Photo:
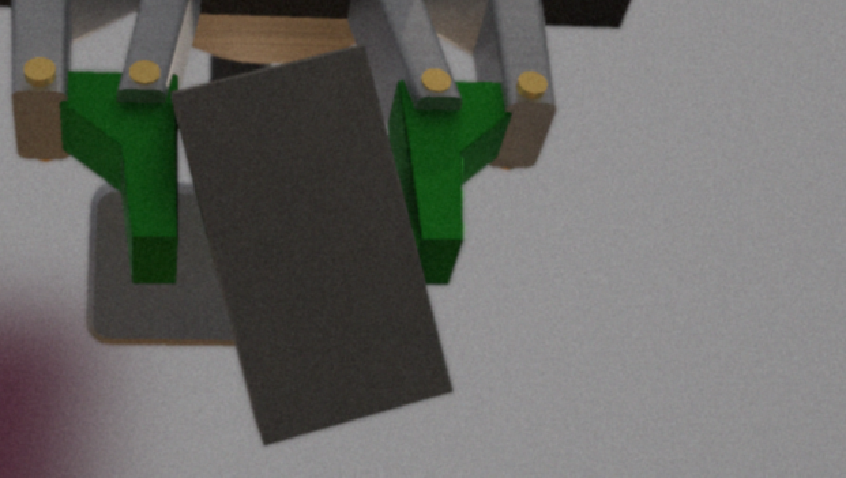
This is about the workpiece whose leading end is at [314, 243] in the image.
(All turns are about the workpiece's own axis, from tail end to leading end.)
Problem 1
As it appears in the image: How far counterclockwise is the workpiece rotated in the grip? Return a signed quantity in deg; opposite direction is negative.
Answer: 16
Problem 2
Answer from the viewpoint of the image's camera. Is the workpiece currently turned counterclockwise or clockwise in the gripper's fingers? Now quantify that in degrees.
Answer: 16 degrees counterclockwise
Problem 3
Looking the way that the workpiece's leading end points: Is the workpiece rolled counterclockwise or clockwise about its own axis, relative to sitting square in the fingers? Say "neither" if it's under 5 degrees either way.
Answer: clockwise
